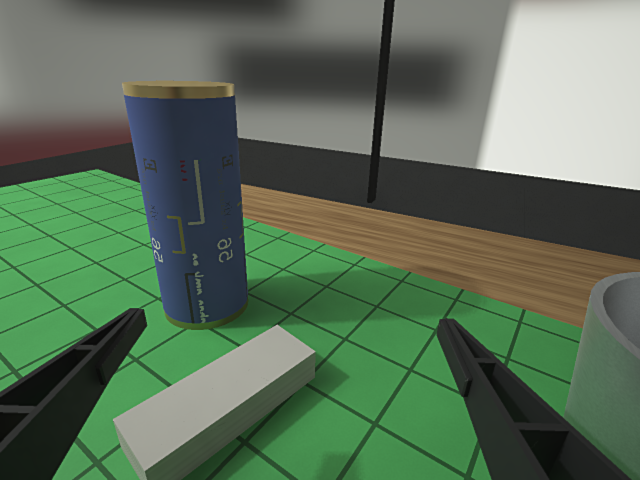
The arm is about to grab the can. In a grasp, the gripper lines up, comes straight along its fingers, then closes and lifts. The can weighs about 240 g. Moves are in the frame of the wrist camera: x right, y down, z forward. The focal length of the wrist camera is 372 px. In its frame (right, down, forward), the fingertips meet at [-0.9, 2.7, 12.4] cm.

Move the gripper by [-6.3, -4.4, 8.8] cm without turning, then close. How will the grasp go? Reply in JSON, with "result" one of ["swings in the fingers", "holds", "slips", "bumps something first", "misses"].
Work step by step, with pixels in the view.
Open fingertips: [108, 208] and [278, 214]
Their height above the table: 6.7 cm
Way in: clear.
The fingers overlap it by 2.2 cm from their tips.
Width at the pads: 5.1 cm
Once gripped, the pads press on it about 15° from head-on.
Weight: about 240 g
Center of mass: [195, 208]
The pads can hold that.
Answer: {"result": "holds"}

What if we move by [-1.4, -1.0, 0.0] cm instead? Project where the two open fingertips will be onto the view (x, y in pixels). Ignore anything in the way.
[103, 288] and [394, 297]

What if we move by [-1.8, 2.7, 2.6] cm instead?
[132, 371] and [372, 379]
